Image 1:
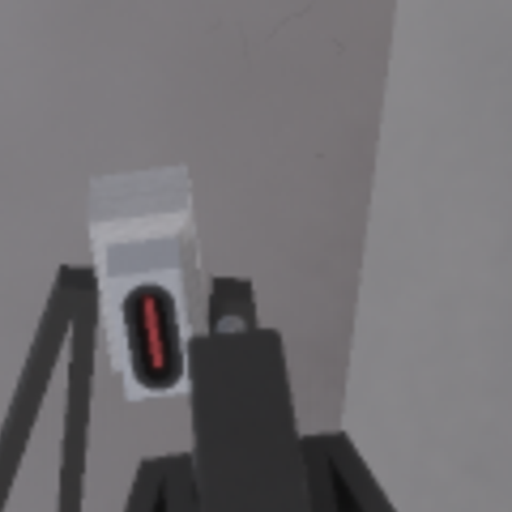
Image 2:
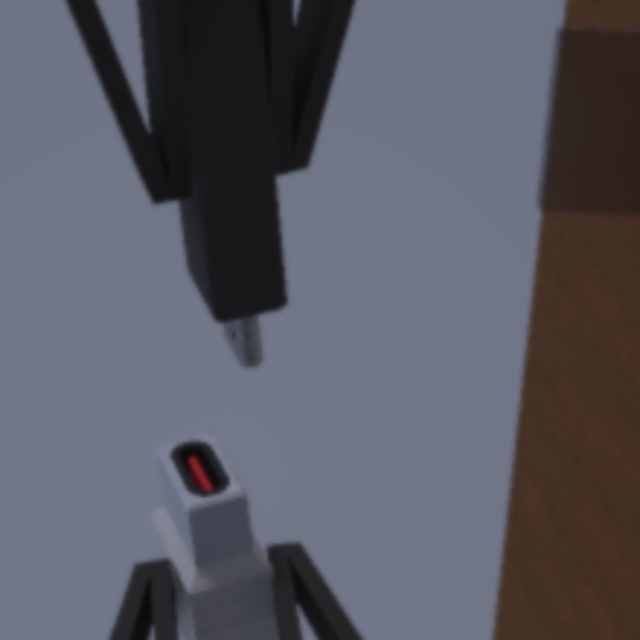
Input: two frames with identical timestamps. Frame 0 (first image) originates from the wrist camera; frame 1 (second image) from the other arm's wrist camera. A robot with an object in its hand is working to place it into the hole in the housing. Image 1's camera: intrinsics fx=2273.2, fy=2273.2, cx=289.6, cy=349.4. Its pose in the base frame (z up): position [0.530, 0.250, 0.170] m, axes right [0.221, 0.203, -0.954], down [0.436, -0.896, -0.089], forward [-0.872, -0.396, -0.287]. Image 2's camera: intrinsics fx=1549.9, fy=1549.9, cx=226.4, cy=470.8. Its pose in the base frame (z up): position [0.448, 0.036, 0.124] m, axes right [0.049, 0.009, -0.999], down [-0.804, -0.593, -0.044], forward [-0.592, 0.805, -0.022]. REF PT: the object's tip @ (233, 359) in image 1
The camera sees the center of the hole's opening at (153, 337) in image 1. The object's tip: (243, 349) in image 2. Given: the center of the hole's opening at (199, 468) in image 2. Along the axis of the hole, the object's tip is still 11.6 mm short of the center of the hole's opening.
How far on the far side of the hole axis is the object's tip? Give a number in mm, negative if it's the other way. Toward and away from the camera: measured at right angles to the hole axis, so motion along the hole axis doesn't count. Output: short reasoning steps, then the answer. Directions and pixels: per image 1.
Image 1: leading end at (233, 359), hole at (153, 337)
Image 2: leading end at (243, 349), hole at (199, 468)
Let g be the gap along the axis, d the offset away from image 1's camera, and s the offset to the right in image 1
s ≈ 6.7 mm
In image 1 it looks 2.2 mm out along the axis: 0.41 g + 0.91 d - 0.04 s = 2.2
In image 2 it looks 11.5 mm out along the axis: 0.81 g - 0.58 d + 0.09 s = 11.5
Solving: g = 11.6 mm, d = -2.5 mm
Answer: -2.5

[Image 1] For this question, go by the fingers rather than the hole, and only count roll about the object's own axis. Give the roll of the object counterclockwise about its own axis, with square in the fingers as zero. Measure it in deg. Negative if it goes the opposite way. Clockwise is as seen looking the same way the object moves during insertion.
-3

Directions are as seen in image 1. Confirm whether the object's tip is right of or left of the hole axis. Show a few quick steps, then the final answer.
Leading end at (233, 359), hole at (153, 337)
Gap along the axis ≈ 11.6 mm
Pushed straight in, it lands at (226, 304)
Its miss has a component of 75.9 px right
Scale that way ≈ 11.33 px/mm
Offset = 75.9 / 11.33 = 6.7 mm
Answer: Right

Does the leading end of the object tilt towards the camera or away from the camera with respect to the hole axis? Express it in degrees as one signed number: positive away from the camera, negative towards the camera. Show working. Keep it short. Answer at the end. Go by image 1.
Leading end at (233, 359)
20 mm back along its center line: (247, 471)
If it were straight, that would be at (247, 471)
The difference has a component of 0.0 px towards the camera
At about 11.7 px/mm, that's 0.0 / 11.7 = 0.0 mm
Its tail end leans asin(0.0 / 20) = 0° that way
Answer: 0
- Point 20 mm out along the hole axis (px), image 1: (158, 439)
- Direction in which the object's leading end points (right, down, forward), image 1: [-0.07, -0.42, 0.91]
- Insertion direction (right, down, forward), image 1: [-0.07, -0.42, 0.91]
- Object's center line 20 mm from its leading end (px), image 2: (223, 172)
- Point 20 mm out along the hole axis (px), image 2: (176, 304)
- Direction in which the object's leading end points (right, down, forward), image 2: [0.10, 0.80, 0.59]
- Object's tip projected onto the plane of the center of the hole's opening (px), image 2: (254, 440)
